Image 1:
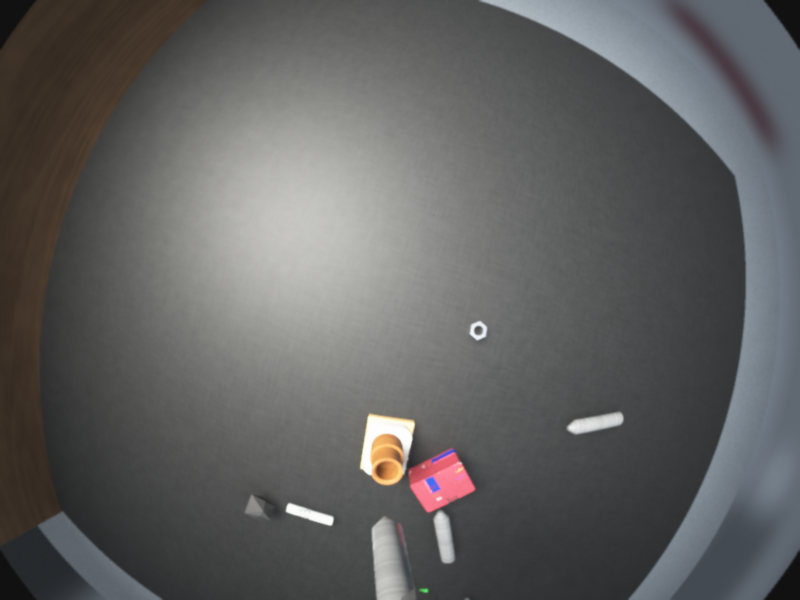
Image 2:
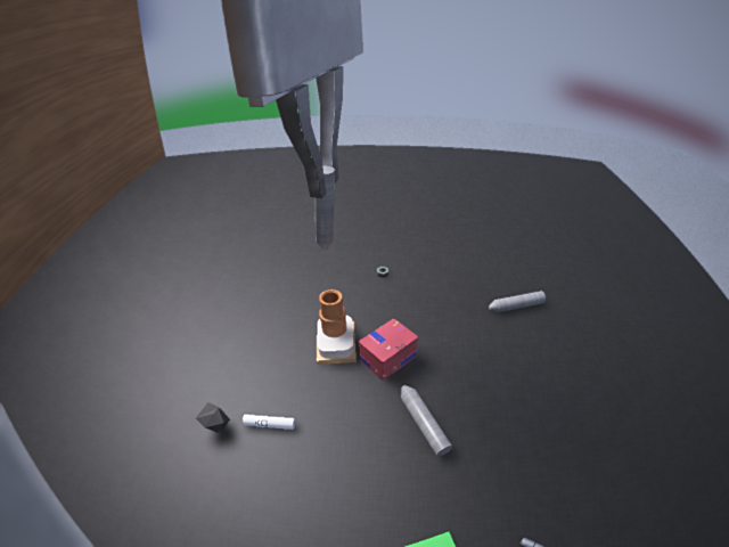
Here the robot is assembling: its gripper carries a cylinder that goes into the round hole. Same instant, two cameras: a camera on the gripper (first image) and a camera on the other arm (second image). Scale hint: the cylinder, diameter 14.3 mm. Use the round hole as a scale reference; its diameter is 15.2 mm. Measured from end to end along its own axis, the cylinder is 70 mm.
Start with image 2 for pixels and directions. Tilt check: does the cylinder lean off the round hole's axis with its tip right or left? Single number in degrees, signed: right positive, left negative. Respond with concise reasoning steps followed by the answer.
Tip at (324, 248)
50 mm back along its center line: (324, 194)
If it were straight, that would be at (319, 193)
The difference has a component of 5.2 px right
At about 1.34 px/mm, that's 5.2 / 1.34 = 3.9 mm
Its back end leans asin(3.9 / 50) = 4° that way, so its tip points left
Answer: -4
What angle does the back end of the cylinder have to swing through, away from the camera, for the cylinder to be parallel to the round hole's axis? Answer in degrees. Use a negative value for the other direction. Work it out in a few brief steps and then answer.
Tip at (324, 248)
50 mm back along its center line: (324, 194)
If it were straight, that would be at (319, 193)
The difference has a component of 1.4 px toward the camera
At about 0.57 px/mm, that's 1.4 / 0.57 = 2.5 mm
Its back end leans asin(2.5 / 50) = 3° that way, so its tip points away from the camera
Answer: 3
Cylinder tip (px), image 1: (386, 519)
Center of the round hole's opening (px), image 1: (387, 472)
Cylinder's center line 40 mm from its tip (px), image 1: (394, 579)
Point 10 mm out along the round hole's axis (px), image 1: (387, 479)
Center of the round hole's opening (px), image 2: (330, 296)
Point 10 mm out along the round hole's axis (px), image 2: (329, 288)
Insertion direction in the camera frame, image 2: [0.03, 0.79, 0.61]
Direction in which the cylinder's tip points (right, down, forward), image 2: [-0.06, 0.76, 0.64]
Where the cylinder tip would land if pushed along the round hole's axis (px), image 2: (329, 296)
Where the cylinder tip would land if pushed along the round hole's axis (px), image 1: (385, 471)
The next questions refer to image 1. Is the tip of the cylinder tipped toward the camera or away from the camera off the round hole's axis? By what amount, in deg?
Toward, 3 deg
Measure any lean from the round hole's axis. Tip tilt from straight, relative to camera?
3° toward the camera.
